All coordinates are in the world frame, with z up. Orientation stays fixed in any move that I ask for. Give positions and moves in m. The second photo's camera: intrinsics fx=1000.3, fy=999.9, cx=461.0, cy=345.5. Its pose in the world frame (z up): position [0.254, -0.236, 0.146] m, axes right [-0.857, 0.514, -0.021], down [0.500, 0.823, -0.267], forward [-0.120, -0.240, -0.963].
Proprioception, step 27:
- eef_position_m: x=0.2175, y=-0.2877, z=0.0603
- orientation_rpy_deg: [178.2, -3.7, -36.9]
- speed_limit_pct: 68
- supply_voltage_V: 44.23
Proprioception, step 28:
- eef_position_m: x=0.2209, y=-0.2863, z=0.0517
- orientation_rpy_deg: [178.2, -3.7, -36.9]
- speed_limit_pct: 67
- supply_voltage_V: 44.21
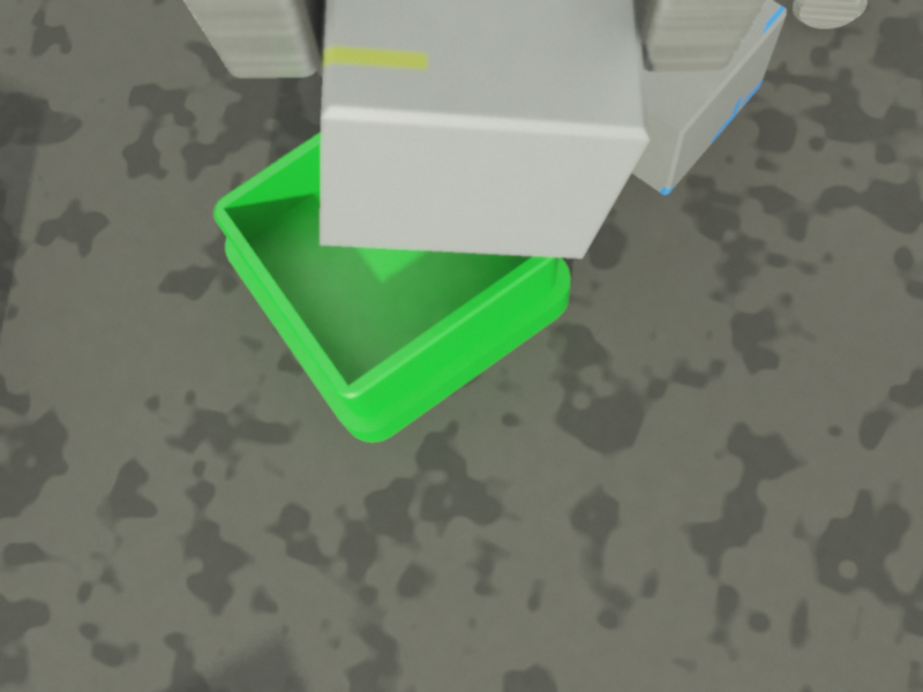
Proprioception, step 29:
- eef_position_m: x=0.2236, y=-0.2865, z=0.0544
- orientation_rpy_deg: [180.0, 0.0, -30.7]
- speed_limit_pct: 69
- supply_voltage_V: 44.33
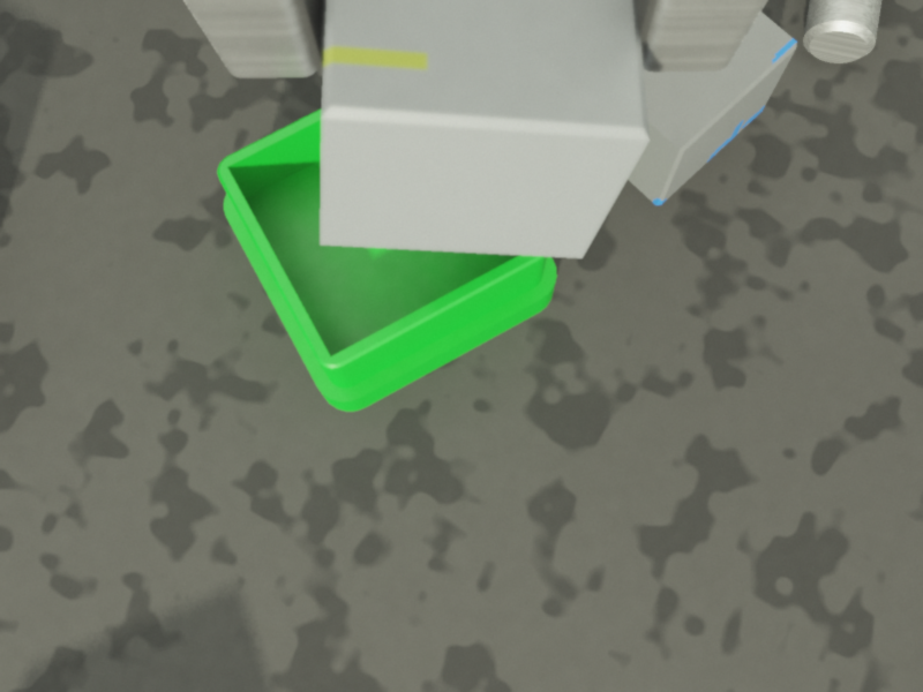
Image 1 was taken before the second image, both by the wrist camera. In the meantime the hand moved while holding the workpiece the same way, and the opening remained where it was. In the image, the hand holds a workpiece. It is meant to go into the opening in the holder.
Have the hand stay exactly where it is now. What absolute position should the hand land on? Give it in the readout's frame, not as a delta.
x=0.2236, y=-0.2865, z=0.0544

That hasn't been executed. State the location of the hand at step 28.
x=0.2209, y=-0.2863, z=0.0517

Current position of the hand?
x=0.2236, y=-0.2865, z=0.0544

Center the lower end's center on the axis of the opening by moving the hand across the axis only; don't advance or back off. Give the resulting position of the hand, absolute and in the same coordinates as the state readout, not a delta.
x=0.2327, y=-0.2917, z=0.0544

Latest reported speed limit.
69%
